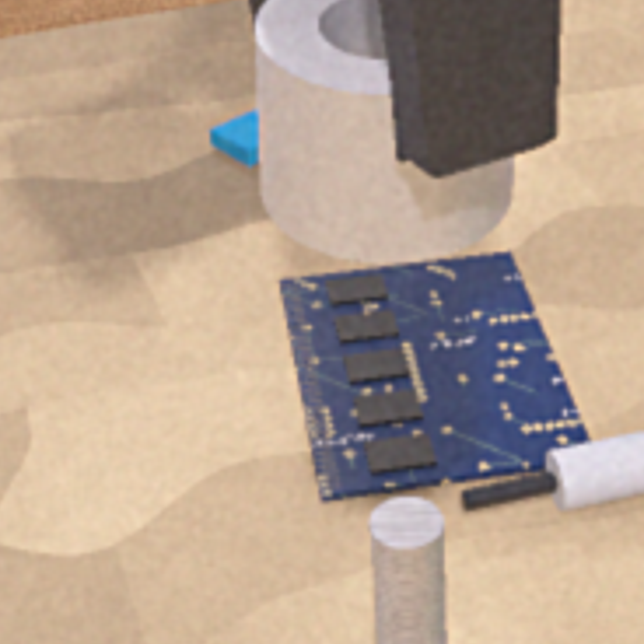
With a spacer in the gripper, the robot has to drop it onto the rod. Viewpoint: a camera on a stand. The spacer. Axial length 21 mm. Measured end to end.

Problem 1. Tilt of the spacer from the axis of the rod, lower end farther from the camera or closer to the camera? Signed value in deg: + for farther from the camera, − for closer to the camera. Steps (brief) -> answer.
If it were straight, the spacer would be seen about 59° from end-on
It's seen about 55° from end-on
Its upper end leans 59 - 55 = 4° closer to the camera, so its lower end points farther from the camera
So: 4
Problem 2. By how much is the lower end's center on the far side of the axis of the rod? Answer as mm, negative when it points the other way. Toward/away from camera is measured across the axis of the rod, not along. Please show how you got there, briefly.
Lower end at (387, 187), rod at (406, 522)
Gap along the axis ≈ 49.0 mm
Pushed straight on, it lands at (402, 537)
Its miss has a component of 15.0 px closer to the camera
Scale that way ≈ 5.73 px/mm
Offset = 15.0 / 5.73 = 2.6 mm
So: -2.6
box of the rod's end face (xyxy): [369, 497, 443, 548]
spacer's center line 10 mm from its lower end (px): (387, 110)
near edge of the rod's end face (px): (407, 548)
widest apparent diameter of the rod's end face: 74 px
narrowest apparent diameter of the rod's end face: 51 px
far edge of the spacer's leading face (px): (384, 118)
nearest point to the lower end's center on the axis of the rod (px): (392, 175)
